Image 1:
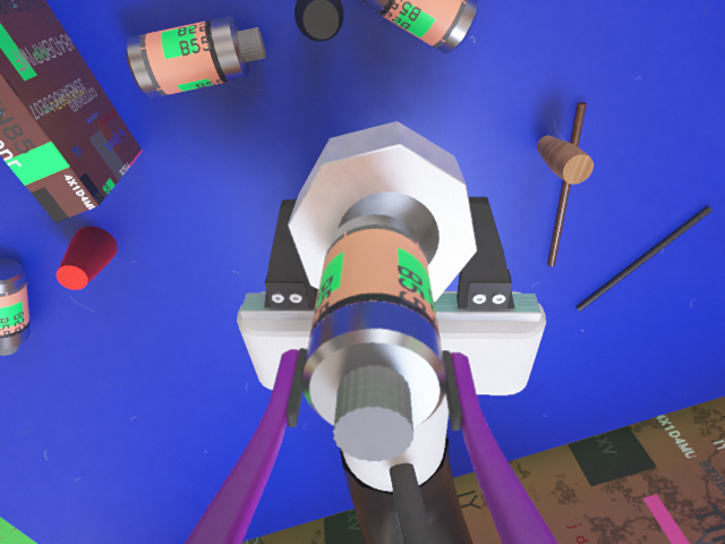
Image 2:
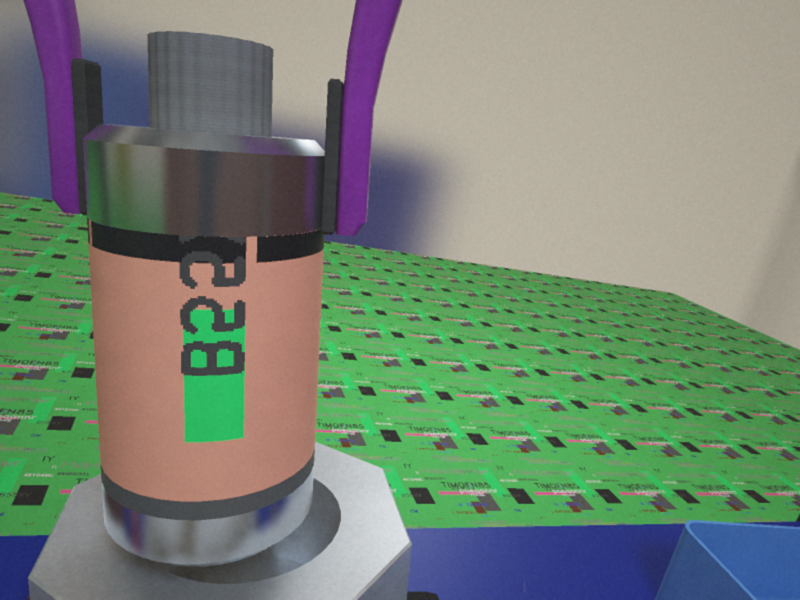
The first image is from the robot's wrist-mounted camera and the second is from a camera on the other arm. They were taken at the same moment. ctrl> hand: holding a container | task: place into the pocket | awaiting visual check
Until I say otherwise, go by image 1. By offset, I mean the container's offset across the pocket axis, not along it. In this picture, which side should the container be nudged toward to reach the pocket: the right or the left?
It should be nudged toward the right.
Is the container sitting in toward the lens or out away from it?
out
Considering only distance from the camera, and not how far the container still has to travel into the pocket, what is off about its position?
It is too far from the camera
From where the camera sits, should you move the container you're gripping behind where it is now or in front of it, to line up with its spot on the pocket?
In front
